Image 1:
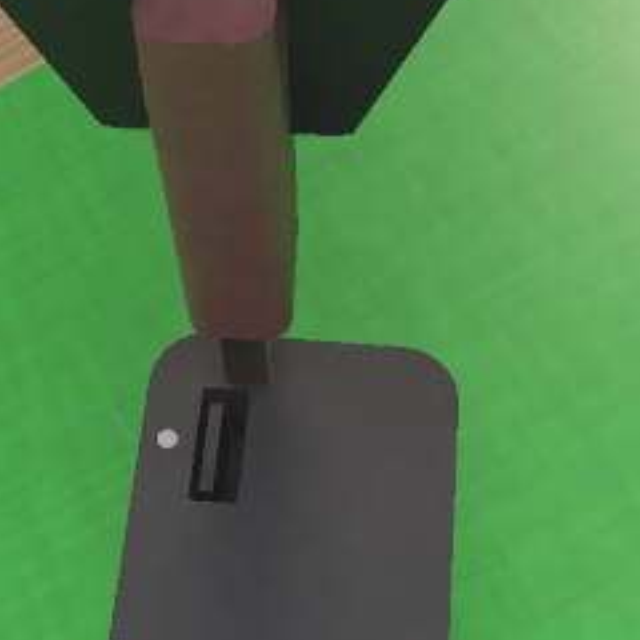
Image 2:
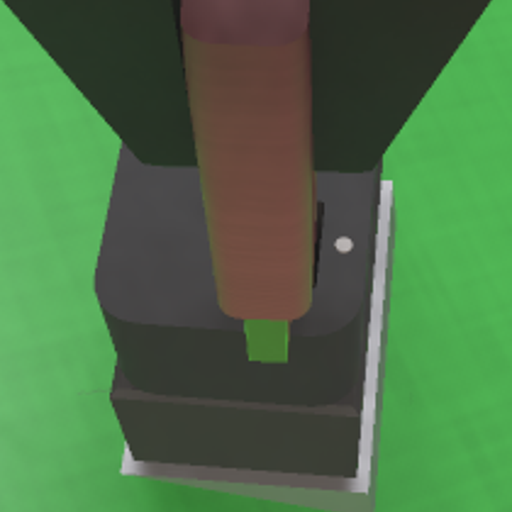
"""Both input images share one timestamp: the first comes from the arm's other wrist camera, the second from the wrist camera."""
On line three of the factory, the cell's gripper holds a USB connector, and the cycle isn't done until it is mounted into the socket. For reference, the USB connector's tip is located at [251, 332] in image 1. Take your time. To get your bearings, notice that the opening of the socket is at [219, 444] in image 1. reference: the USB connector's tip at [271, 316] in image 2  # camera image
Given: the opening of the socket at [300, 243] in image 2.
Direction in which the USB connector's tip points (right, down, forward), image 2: [-0.02, 0.43, 0.90]
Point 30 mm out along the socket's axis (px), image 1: [196, 298]
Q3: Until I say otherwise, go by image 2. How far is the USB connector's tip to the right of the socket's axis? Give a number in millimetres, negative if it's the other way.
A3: -4
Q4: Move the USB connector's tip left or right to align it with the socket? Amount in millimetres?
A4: Right, 4 mm
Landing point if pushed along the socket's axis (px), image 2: [272, 326]
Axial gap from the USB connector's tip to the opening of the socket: 2 mm
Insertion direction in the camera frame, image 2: [-0.01, 0.44, 0.90]
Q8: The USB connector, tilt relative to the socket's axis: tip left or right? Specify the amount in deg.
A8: Left, 1°
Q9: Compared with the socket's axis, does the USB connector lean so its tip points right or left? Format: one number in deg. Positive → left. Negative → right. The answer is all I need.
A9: 1
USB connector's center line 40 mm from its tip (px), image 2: [256, 84]
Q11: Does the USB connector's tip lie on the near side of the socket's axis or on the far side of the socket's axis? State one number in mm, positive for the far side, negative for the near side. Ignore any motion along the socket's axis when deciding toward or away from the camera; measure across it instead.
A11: -11
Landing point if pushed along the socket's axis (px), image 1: [252, 343]
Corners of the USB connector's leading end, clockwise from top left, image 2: [255, 270], [294, 271], [288, 363], [248, 361]
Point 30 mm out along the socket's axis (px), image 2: [292, 74]
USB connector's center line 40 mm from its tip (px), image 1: [223, 82]
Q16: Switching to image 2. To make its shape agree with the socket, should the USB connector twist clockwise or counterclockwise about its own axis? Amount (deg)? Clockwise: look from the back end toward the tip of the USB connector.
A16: Clockwise, 3°
